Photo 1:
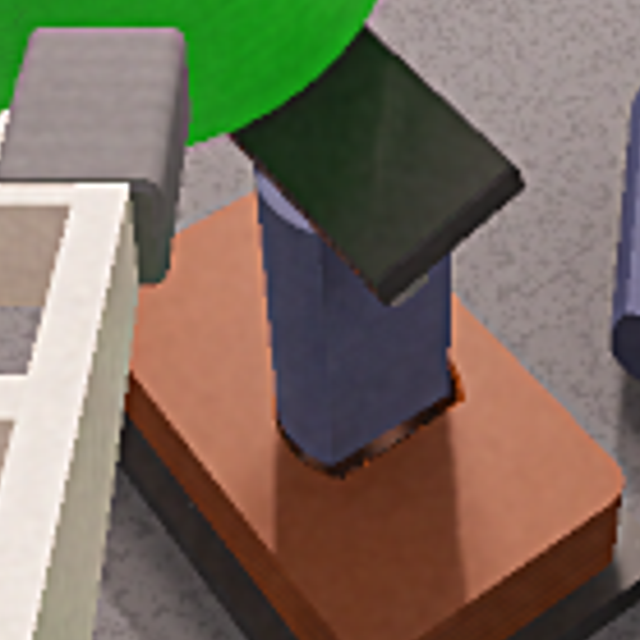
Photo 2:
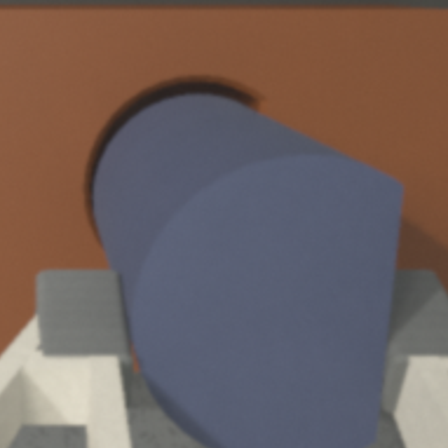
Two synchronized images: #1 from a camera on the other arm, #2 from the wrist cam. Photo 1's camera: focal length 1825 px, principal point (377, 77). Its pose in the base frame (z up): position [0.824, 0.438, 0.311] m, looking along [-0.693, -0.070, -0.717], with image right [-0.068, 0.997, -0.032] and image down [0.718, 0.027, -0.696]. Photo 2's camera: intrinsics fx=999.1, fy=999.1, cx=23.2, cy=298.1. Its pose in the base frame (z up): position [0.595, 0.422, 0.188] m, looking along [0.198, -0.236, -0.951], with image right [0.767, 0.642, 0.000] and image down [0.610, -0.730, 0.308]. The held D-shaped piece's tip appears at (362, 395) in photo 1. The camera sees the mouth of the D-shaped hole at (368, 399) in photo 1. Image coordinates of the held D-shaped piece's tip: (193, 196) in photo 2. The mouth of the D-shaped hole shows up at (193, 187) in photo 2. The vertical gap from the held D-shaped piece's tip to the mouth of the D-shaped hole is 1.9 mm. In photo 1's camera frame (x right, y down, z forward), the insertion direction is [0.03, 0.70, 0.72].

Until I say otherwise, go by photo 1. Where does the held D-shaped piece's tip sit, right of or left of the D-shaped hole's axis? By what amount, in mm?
1.1 mm left
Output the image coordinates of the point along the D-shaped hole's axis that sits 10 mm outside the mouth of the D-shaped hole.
(366, 368)
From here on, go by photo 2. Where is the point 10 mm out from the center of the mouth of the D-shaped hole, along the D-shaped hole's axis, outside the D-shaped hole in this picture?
(204, 201)
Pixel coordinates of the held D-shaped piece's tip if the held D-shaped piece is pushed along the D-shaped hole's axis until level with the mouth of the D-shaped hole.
(191, 194)
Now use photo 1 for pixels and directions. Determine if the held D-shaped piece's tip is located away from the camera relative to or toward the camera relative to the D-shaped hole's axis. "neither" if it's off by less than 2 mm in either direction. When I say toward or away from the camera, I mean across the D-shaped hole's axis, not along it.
neither
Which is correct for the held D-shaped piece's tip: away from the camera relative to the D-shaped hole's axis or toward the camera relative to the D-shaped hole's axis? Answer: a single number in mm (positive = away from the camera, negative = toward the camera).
-0.3
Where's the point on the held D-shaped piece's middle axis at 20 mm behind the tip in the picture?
(360, 328)
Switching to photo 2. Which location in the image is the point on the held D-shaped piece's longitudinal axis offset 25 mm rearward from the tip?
(223, 231)
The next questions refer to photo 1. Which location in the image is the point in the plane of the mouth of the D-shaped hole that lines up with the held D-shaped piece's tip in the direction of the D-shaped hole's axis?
(363, 401)
